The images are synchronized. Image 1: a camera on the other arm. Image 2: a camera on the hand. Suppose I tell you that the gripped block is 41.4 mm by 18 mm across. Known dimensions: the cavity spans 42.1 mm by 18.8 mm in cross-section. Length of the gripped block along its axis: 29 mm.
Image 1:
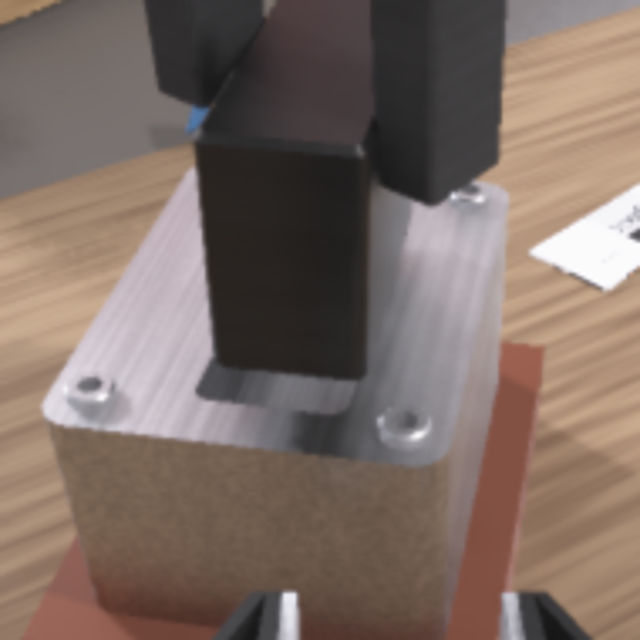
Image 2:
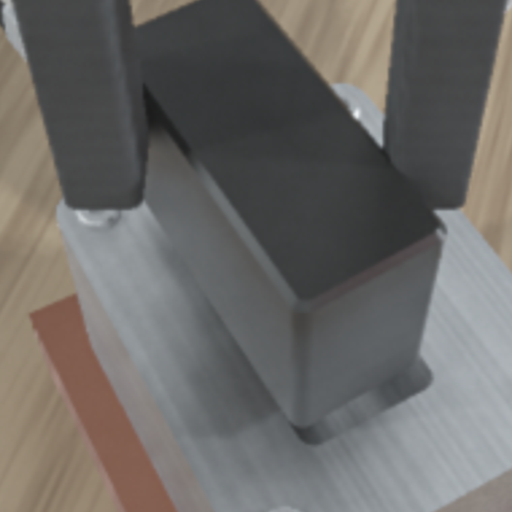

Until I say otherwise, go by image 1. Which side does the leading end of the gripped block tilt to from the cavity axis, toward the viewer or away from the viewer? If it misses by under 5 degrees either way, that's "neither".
neither
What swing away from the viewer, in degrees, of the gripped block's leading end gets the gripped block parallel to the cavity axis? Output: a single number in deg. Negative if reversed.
2
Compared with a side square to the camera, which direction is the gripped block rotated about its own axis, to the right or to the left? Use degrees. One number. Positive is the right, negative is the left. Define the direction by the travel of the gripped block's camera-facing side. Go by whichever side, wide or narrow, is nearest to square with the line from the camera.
-12
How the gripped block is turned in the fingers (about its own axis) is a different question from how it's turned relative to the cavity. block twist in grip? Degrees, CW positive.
-32°
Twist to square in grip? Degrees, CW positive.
+32°
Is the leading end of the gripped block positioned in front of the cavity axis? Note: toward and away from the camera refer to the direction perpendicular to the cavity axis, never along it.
Yes
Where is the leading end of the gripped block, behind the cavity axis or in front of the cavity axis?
In front
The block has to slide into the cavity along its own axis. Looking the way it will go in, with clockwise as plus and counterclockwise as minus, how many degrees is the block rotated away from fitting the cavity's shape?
-2°
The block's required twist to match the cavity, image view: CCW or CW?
CW
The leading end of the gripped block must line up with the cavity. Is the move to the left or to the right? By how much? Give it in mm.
Left, 1.8 mm
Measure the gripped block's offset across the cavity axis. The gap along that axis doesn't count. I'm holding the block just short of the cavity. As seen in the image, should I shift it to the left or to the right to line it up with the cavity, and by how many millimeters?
To the left, 1.8 mm
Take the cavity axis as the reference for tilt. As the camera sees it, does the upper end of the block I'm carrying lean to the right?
Yes
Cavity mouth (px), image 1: (309, 304)
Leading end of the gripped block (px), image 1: (322, 282)
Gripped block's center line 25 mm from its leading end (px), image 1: (318, 92)
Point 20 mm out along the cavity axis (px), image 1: (299, 164)
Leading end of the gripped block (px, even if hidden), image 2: (270, 269)
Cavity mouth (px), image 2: (289, 287)
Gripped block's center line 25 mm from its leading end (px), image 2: (268, 149)
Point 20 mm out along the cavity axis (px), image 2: (290, 192)
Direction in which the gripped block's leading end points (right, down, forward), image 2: [0.00, 0.54, 0.84]
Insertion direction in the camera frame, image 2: [-0.01, 0.58, 0.81]
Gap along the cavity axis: 4.3 mm
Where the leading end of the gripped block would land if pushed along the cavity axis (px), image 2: (271, 287)
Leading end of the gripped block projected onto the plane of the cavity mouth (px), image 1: (323, 310)
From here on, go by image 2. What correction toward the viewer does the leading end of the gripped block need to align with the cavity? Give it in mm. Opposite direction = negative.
-0.1
